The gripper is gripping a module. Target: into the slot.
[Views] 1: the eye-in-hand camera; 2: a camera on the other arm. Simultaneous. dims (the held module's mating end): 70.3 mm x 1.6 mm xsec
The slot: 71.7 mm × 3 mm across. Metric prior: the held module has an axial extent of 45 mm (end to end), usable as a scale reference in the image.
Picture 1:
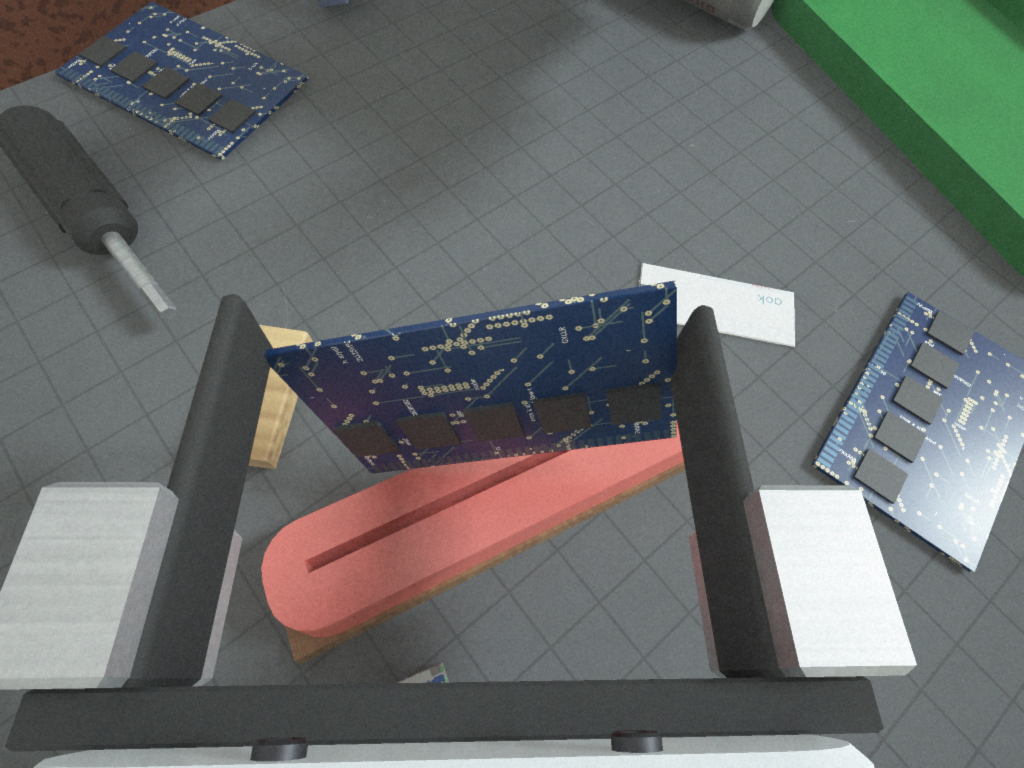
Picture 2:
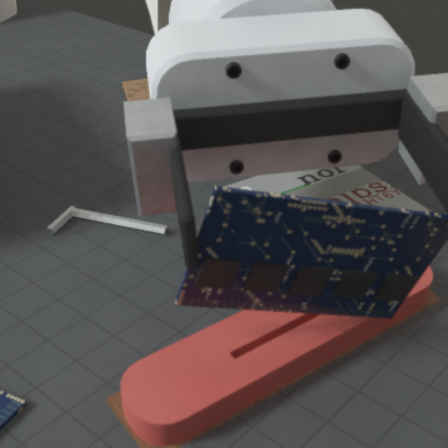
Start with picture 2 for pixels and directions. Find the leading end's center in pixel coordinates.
(289, 310)
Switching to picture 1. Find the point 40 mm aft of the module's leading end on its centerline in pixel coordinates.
(463, 340)
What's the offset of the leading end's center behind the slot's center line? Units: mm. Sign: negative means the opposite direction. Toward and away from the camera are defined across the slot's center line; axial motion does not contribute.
5
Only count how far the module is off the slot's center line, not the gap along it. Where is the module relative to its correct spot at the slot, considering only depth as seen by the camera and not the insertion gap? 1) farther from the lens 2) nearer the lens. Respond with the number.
1
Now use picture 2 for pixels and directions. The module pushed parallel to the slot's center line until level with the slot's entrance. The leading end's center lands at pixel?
(286, 328)
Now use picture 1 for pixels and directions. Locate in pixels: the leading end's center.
(516, 453)
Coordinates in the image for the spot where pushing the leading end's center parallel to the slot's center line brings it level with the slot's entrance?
(516, 467)
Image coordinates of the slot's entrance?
(457, 496)
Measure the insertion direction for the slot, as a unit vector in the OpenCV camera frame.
[0.00, 0.51, 0.86]
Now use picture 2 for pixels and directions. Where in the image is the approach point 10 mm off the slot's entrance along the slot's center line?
(327, 286)
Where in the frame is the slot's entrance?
(323, 308)
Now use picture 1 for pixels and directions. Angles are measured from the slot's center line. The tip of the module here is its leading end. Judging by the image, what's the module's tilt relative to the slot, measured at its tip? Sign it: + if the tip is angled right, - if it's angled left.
12.4°
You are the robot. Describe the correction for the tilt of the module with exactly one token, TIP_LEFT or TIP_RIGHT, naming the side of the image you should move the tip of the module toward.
TIP_LEFT
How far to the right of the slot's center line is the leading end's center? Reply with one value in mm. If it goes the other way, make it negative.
14
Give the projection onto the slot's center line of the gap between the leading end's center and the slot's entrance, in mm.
8 mm
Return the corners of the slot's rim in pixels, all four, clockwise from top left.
(305, 560), (587, 429), (593, 439), (308, 573)
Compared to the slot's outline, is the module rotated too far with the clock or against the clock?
with
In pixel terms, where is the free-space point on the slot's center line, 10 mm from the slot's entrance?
(453, 481)
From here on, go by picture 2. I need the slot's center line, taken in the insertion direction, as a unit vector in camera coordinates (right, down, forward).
[-0.07, 0.72, 0.69]
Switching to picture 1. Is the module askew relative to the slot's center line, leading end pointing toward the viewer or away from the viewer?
Toward
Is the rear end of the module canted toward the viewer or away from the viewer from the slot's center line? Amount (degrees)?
Away, 7.4°
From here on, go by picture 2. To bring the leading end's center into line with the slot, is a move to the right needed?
Yes
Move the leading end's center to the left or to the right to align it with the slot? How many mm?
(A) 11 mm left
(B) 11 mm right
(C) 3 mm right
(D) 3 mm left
B
